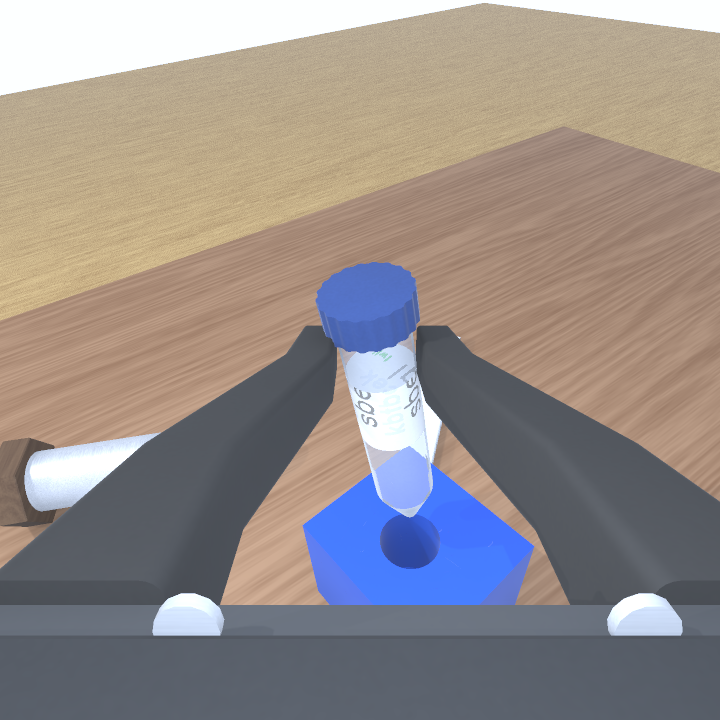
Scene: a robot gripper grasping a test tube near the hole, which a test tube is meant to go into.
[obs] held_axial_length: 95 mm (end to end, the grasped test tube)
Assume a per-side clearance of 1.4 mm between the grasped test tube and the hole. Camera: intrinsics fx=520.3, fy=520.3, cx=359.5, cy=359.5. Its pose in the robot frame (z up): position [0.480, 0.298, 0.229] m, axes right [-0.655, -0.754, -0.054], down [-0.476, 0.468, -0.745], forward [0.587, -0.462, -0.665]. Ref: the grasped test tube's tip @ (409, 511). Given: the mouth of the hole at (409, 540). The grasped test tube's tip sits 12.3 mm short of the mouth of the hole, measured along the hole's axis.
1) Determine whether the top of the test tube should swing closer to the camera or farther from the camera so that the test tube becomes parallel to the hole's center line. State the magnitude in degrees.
Farther, 1°
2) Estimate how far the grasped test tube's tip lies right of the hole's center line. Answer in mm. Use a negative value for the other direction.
0
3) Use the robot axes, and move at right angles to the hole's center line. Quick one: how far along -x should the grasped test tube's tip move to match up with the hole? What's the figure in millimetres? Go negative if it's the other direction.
3
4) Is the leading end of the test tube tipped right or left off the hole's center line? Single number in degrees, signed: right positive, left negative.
7
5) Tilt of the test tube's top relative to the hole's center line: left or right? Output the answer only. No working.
Left
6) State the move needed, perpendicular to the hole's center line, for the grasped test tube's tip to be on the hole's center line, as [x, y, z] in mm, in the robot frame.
[-3.0, 2.8, 0.0]
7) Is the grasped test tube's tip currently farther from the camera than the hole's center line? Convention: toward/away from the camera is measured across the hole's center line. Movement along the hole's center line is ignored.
Yes
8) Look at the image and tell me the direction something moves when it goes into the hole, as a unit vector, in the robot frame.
[0.00, 0.00, -1.00]
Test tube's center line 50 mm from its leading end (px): (390, 417)
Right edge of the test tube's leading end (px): (416, 511)
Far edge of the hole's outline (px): (410, 513)
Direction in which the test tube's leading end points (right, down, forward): [0.17, 0.73, 0.66]
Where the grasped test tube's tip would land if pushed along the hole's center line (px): (409, 529)
